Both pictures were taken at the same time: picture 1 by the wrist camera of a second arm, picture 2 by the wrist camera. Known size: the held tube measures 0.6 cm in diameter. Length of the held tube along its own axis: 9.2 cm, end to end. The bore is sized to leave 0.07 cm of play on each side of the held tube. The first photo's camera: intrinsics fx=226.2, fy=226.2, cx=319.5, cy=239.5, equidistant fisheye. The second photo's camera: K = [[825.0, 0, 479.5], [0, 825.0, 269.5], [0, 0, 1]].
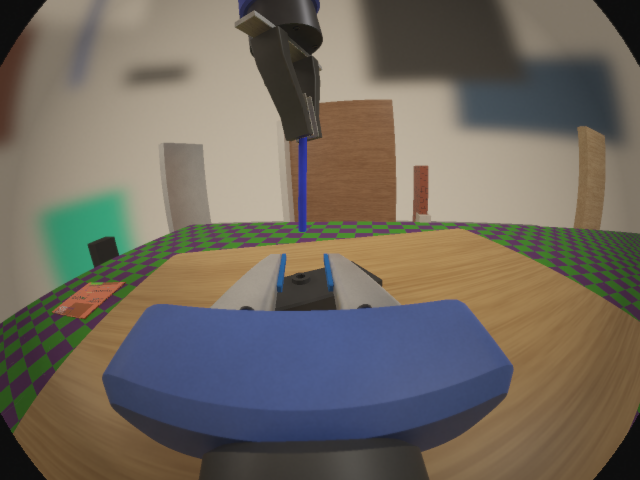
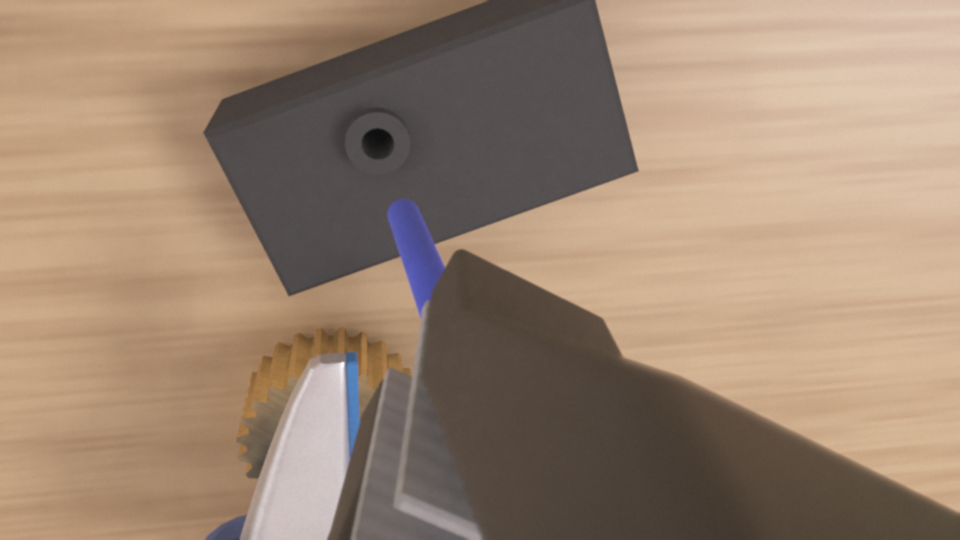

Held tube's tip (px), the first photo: (302, 231)
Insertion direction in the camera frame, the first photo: [0.05, 0.95, 0.30]
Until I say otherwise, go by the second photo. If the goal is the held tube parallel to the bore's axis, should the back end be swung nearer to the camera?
No
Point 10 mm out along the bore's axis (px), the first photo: (299, 264)
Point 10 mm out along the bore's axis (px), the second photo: (378, 158)
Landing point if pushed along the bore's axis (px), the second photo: (397, 150)
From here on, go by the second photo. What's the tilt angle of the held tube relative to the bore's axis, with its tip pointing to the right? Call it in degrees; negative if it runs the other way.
-4
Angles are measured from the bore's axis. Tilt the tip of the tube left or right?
Right
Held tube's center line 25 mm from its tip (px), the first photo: (302, 196)
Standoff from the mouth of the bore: 37.1 mm
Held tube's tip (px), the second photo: (403, 214)
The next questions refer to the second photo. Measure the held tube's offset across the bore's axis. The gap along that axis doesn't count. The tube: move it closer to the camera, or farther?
Closer
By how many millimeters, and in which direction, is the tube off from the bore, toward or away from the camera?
1.8 mm away from the camera
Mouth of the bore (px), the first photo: (300, 276)
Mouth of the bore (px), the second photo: (377, 144)
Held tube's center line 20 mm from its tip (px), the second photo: (416, 247)
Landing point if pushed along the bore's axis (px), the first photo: (306, 276)
